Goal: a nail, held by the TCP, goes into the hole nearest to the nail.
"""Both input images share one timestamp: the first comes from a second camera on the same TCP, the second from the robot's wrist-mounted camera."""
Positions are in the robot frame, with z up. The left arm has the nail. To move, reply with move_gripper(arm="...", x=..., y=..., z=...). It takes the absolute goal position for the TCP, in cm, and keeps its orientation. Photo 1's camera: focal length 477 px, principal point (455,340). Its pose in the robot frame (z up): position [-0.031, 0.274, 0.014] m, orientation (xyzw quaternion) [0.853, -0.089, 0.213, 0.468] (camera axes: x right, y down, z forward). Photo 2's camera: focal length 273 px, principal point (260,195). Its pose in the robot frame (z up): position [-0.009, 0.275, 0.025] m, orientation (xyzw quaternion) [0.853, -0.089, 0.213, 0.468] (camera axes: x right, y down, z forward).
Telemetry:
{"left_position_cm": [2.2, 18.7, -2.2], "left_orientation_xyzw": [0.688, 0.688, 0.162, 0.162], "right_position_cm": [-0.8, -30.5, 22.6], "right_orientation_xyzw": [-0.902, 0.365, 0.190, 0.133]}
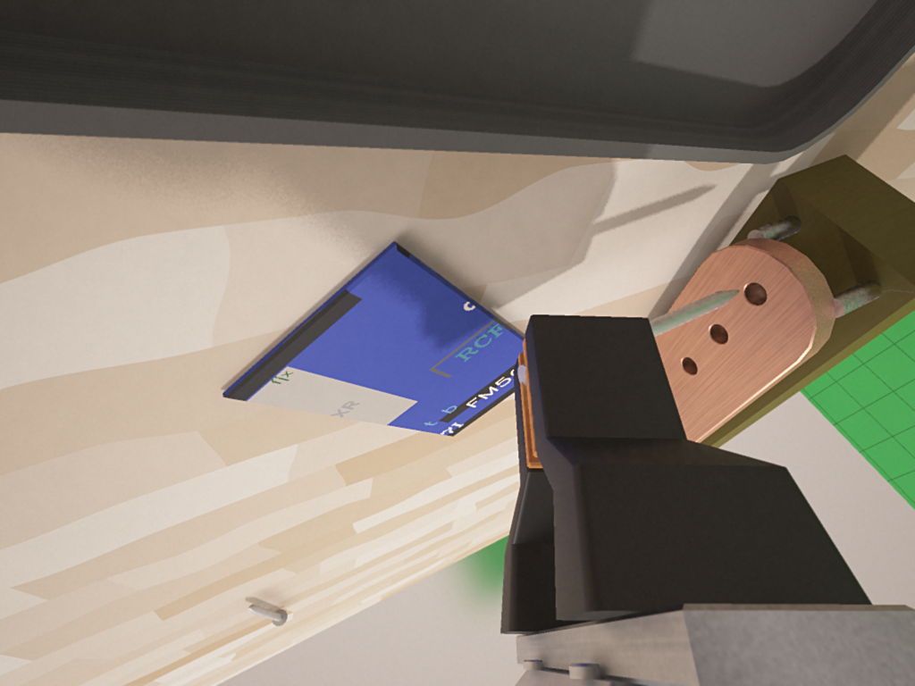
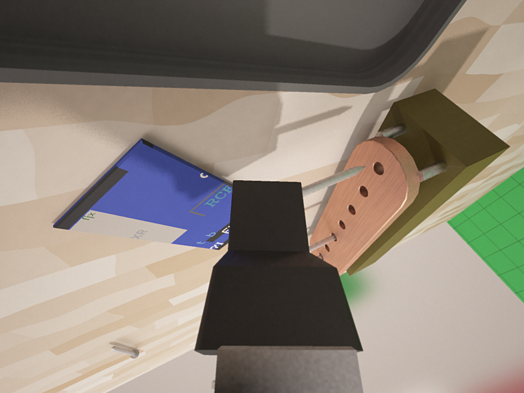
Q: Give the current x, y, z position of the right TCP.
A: [-0.8, -30.5, 22.6]
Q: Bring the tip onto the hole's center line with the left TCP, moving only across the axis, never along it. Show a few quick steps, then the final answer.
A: Now at [2.2, 18.7, -2.2]
Move by [0.0, -0.6, 0.0]
x: 2.2 + 0.0 = 2.2
y: 18.7 - 0.6 = 18.1
z: -2.2 + 0.0 = -2.2
Answer: move_gripper(arm="left", x=2.2, y=18.1, z=-2.2)
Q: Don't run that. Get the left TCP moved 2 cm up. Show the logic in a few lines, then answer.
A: Now at [2.2, 18.7, -2.2]
Move by [0.0, 0.0, 2.0]
x: 2.2 + 0.0 = 2.2
y: 18.7 + 0.0 = 18.7
z: -2.2 + 2.0 = -0.2
Answer: move_gripper(arm="left", x=2.2, y=18.7, z=-0.2)
